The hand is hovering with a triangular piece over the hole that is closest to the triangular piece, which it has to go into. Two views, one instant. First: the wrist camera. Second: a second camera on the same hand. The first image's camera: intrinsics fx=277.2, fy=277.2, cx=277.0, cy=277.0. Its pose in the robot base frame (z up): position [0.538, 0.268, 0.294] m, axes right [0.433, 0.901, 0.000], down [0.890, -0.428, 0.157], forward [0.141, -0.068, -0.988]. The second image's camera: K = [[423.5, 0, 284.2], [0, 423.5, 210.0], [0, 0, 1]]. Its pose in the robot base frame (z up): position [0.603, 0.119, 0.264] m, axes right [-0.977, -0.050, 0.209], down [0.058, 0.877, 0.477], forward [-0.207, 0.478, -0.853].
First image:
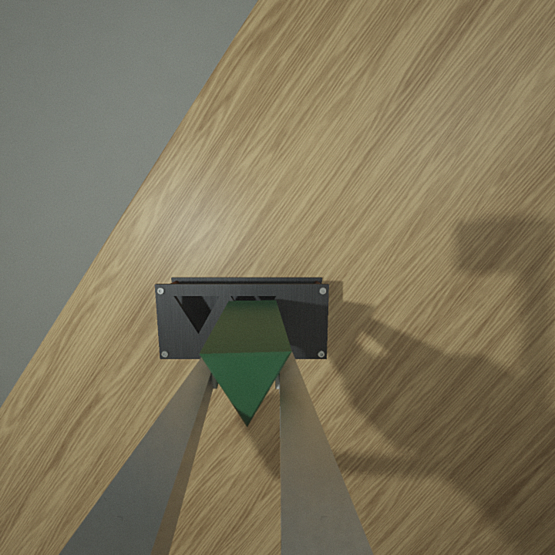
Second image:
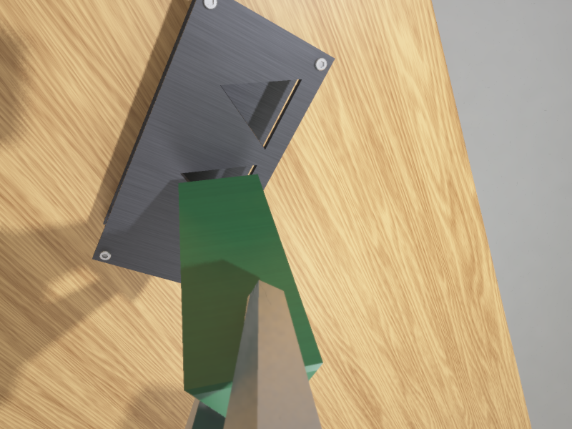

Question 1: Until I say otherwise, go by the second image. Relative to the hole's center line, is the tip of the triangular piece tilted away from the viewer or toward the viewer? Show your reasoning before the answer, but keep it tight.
Tip at (220, 196)
50 mm back along its center line: (231, 257)
If it were straight, that would be at (230, 250)
The difference has a component of 7.8 px away from the viewer
At about 1.95 px/mm, that's 7.8 / 1.95 = 4.0 mm
Its back end leans asin(4.0 / 50) = 5° that way, so its tip points toward the viewer
Answer: toward
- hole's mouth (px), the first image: (253, 308)
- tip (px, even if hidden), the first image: (252, 313)
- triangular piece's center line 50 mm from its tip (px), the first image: (250, 331)
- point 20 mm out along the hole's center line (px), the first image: (251, 315)
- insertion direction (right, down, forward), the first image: [0.00, -0.16, 0.99]
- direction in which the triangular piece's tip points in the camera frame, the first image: [-0.07, -0.11, 0.99]
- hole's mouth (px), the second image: (221, 189)
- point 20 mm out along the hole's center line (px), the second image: (224, 206)
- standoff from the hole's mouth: 10.1 mm
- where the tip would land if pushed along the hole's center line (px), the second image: (219, 188)
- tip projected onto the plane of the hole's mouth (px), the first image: (253, 310)
